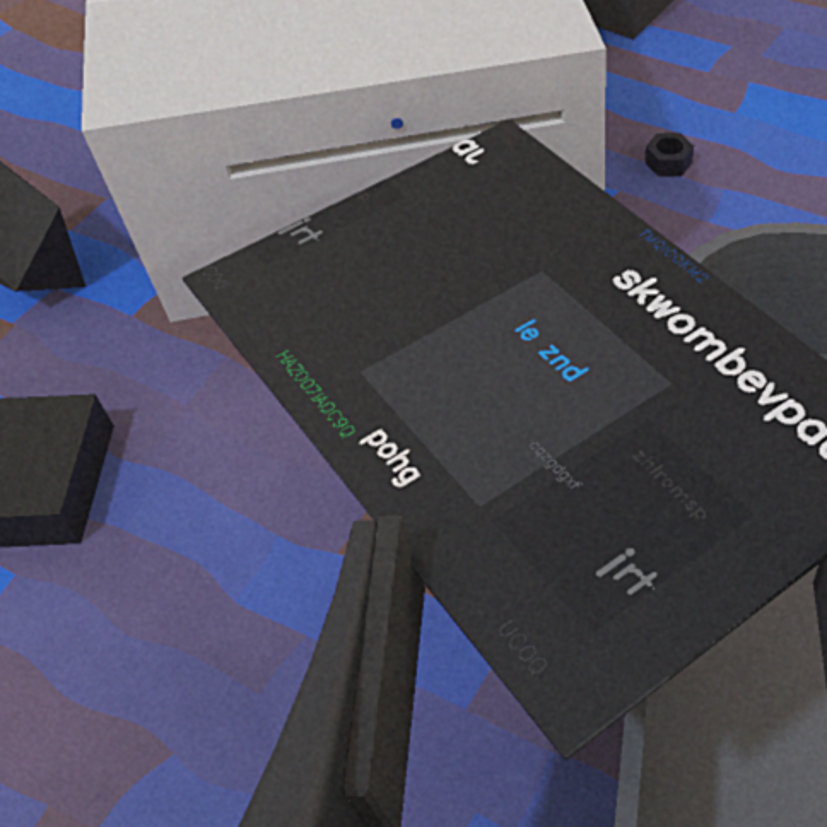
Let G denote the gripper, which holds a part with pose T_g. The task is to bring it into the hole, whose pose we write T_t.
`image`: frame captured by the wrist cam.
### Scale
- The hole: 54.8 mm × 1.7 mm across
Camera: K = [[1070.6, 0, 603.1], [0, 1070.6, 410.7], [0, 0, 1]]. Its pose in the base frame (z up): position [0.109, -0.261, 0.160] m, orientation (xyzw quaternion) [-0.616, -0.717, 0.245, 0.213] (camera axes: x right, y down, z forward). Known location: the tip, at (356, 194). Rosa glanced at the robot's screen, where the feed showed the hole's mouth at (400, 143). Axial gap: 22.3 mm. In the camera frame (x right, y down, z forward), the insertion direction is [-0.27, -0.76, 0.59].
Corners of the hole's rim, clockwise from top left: (233, 167), (558, 112), (558, 121), (235, 175)
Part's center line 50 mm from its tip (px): (564, 393)
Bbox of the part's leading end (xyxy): [190, 121, 502, 277]
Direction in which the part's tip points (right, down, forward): [-0.62, -0.58, 0.53]
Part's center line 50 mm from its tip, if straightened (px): (412, 469)
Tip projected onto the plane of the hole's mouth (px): (337, 103)

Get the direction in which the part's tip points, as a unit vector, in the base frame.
[-0.68, -0.73, -0.06]

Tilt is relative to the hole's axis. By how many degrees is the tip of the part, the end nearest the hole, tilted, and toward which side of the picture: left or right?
23° to the left

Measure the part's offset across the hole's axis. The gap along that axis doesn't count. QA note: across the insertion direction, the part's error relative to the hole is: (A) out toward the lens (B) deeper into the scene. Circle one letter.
A

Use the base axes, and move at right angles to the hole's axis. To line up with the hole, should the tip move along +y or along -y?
+y

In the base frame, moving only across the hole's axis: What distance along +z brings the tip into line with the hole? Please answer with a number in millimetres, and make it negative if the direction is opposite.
-9

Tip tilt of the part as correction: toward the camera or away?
As correction, the tip should be tilted 3° toward the camera.

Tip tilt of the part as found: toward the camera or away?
As found, the tip is tilted 3° away from the camera.

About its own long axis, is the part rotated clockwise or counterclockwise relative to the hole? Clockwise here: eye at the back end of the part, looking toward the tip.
Counterclockwise

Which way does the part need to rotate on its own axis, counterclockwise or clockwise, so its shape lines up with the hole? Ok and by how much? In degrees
Clockwise, 2°

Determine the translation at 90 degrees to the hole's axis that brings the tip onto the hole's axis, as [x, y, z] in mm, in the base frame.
[-3.5, 7.7, -9.5]

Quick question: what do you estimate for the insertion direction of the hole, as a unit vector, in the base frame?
[-0.91, -0.41, 0.00]
